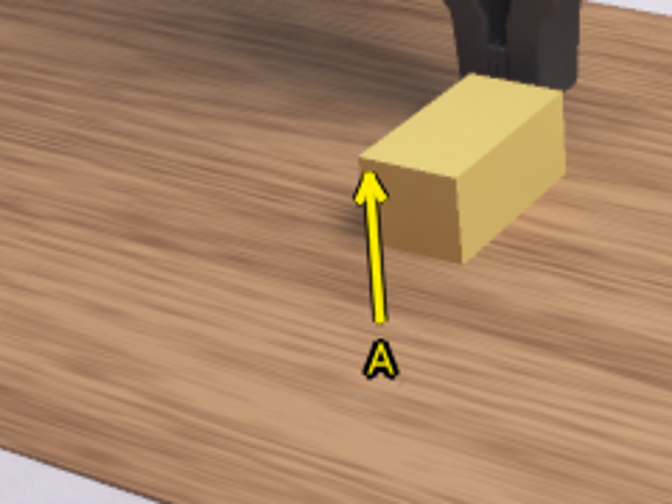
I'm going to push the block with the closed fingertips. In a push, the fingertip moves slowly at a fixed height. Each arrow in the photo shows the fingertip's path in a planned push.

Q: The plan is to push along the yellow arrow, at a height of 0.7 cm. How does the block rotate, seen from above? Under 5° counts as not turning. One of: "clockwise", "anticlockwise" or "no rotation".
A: clockwise

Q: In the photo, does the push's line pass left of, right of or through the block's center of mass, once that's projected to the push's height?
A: Left of it

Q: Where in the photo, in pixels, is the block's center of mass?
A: (466, 165)

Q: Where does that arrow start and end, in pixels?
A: From (380, 319) to (369, 176)
